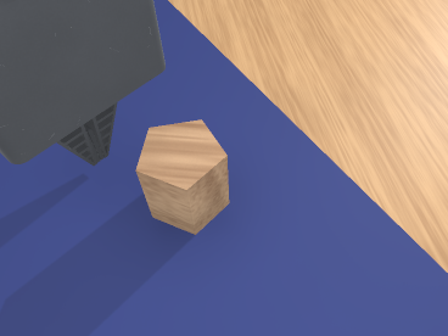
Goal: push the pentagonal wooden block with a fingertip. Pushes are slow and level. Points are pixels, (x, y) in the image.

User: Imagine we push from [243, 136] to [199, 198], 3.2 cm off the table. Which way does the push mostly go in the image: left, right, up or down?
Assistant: down

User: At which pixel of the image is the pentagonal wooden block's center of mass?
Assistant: [185, 177]

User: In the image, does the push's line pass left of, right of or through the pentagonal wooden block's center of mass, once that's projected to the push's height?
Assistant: Right of it

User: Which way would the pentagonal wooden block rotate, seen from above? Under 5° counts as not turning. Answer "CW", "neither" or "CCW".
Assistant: CW
